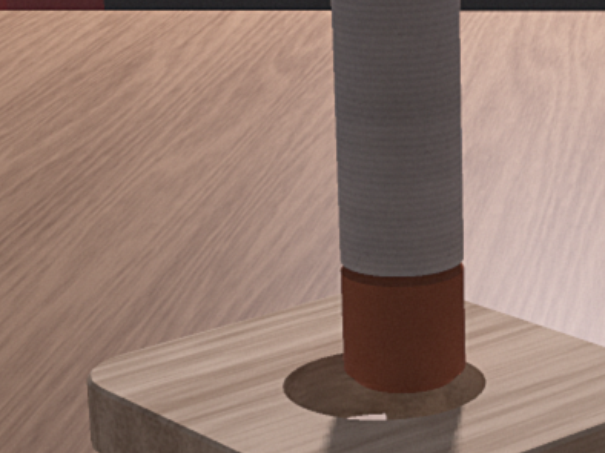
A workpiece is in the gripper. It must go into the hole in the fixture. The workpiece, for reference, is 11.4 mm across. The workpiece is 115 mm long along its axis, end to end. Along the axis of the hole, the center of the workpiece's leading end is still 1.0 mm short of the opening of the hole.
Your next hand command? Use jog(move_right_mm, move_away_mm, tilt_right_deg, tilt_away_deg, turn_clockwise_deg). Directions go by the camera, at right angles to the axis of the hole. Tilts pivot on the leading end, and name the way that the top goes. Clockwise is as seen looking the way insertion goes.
jog(-2.0, 0.9, 0, 0, 0)
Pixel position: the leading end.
(405, 375)
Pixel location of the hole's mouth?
(384, 383)
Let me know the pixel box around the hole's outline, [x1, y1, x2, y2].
[282, 349, 485, 420]
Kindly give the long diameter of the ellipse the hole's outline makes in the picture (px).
203 px
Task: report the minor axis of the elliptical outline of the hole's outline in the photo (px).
71 px
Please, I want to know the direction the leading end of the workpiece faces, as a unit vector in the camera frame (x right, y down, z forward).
[0.03, 0.96, 0.29]
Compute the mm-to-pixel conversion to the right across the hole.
10.6
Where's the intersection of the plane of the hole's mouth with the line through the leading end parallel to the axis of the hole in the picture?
(405, 385)
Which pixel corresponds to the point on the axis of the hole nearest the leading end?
(383, 372)
